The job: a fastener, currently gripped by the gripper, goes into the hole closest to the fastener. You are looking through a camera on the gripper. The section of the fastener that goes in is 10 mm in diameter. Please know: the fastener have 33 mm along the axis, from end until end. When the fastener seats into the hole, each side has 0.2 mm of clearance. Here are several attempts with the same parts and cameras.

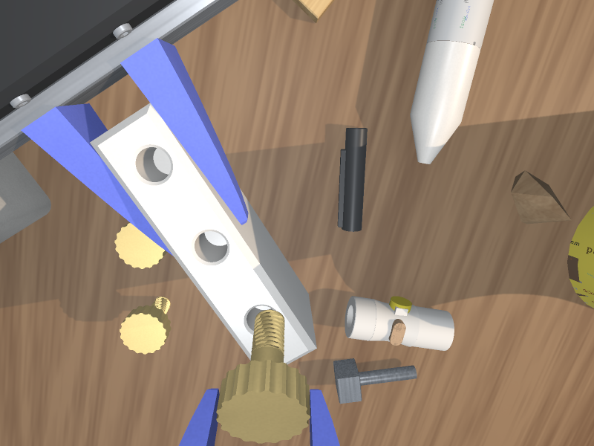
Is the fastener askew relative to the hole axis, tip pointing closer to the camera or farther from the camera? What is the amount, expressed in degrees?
17.9 deg closer
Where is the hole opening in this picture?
(261, 320)

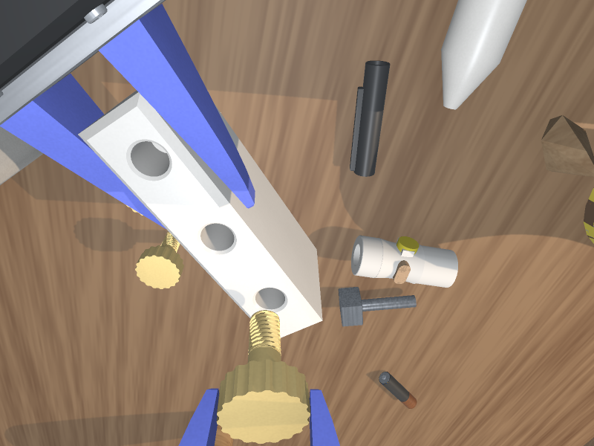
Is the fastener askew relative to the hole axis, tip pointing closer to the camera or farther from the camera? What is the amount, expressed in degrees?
0.6 deg farther
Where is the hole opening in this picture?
(270, 300)
